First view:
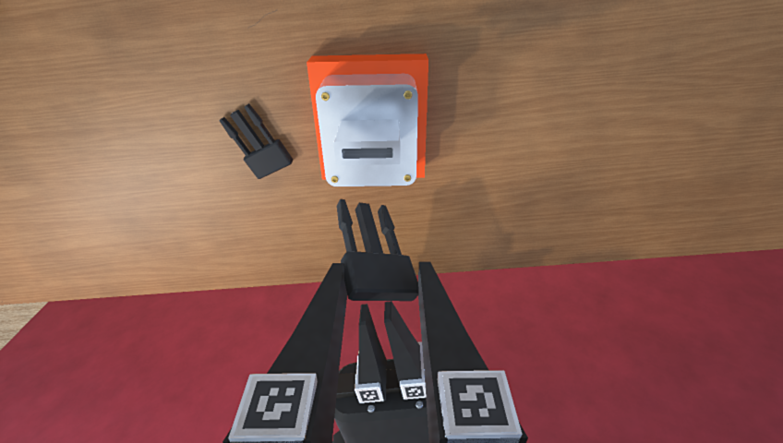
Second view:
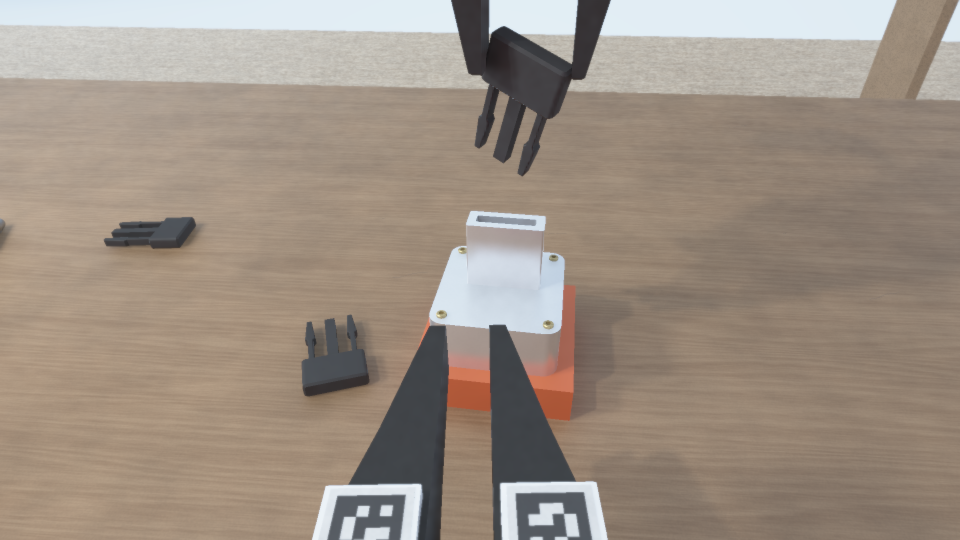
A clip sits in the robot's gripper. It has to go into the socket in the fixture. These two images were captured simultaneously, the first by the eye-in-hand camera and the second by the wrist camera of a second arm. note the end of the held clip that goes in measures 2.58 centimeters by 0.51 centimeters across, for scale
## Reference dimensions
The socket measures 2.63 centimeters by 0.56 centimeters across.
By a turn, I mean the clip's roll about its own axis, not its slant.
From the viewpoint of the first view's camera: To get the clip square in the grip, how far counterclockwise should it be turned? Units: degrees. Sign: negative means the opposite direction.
27
